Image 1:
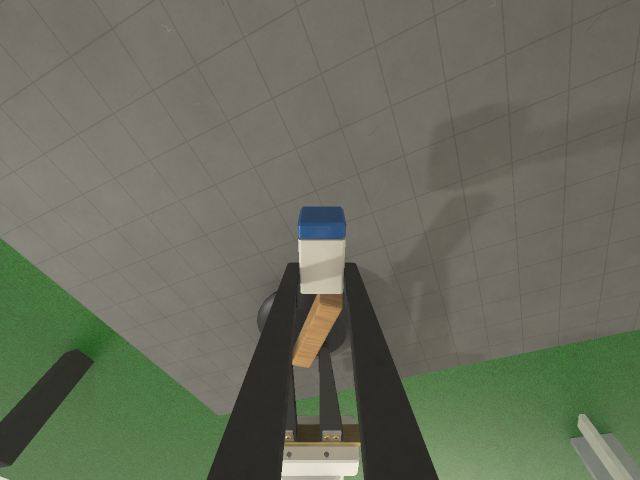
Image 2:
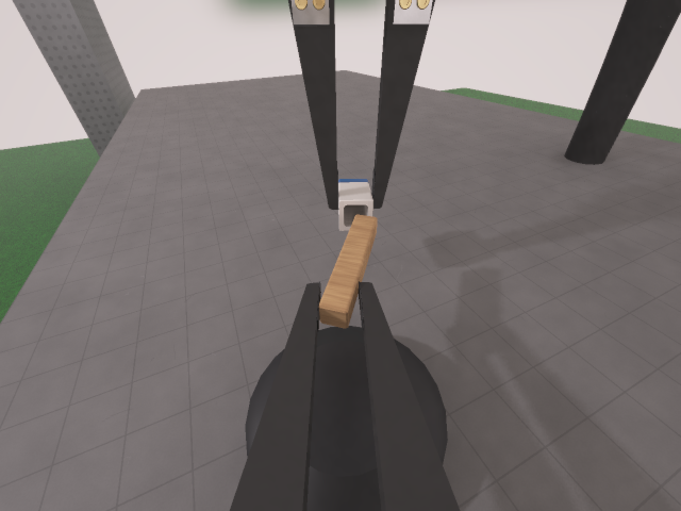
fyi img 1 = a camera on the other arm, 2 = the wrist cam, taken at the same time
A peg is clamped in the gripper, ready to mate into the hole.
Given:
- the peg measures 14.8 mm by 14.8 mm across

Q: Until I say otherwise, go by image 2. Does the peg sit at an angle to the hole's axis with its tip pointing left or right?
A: right

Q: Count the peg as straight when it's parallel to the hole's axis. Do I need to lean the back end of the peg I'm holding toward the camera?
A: Yes.

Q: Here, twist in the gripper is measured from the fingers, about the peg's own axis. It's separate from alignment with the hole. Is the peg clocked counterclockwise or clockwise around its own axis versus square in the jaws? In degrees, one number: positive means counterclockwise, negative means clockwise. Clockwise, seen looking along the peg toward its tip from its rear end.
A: 1

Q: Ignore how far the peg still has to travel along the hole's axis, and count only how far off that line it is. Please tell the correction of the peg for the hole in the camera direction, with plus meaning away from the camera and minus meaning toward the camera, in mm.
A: -1.4 mm

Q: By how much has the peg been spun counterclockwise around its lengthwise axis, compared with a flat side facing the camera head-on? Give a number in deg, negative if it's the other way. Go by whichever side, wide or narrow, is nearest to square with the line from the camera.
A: 14

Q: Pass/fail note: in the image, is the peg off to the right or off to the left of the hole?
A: Off to the right
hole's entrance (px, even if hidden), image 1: (321, 281)
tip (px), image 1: (331, 296)
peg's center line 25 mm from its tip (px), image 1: (320, 319)
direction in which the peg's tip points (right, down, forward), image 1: [0.29, -0.75, -0.59]
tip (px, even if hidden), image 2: (366, 224)
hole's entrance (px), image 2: (355, 216)
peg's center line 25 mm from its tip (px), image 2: (357, 248)
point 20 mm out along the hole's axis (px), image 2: (357, 230)
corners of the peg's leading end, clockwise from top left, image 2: (356, 214), (376, 217), (375, 233), (356, 230)
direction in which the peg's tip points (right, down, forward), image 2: [0.27, -0.68, 0.69]
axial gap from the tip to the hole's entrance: 11.4 mm
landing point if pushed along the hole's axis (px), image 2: (364, 216)
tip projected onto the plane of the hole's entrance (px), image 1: (332, 281)
